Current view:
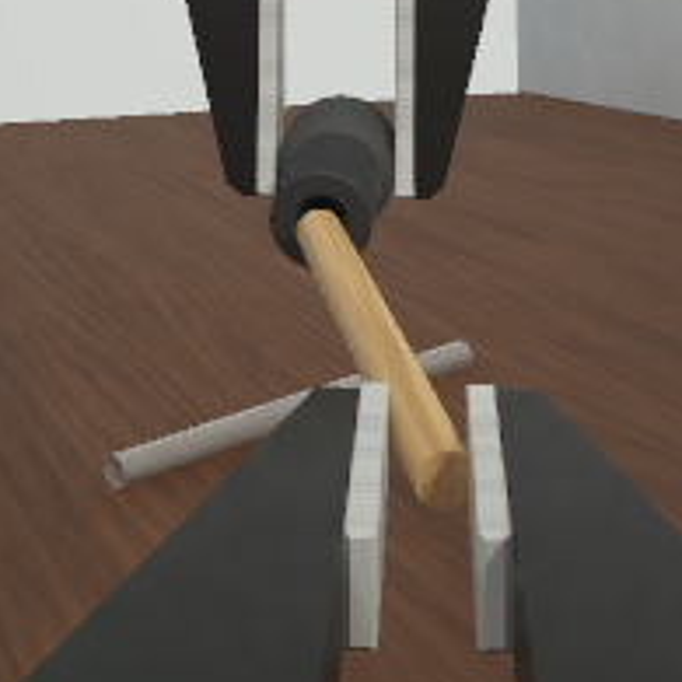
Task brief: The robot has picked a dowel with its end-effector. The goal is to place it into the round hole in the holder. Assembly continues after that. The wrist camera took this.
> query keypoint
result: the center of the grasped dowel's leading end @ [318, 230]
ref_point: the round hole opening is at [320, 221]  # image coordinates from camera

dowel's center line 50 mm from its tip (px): [445, 478]
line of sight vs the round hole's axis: 21°
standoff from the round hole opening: 2.8 mm
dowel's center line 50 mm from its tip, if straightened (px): [248, 468]
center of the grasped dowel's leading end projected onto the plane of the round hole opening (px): [321, 221]
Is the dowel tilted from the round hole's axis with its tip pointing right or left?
left
